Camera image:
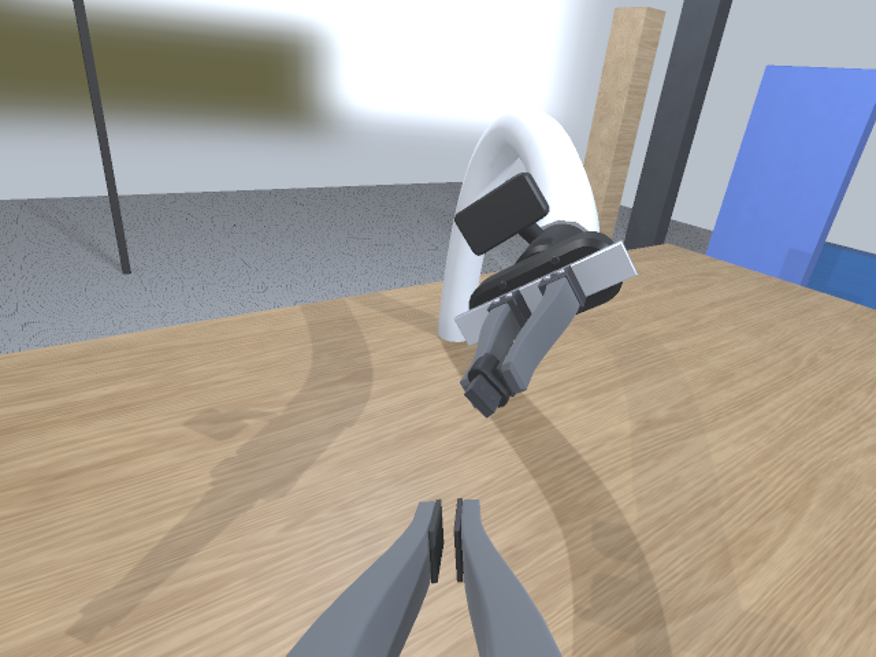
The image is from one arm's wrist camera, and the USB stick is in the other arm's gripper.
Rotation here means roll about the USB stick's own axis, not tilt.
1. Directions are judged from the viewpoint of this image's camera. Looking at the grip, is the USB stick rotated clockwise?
No
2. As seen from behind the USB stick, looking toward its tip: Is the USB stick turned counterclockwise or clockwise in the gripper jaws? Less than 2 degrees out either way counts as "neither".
Clockwise
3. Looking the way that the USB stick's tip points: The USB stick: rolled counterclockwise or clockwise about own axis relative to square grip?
Clockwise
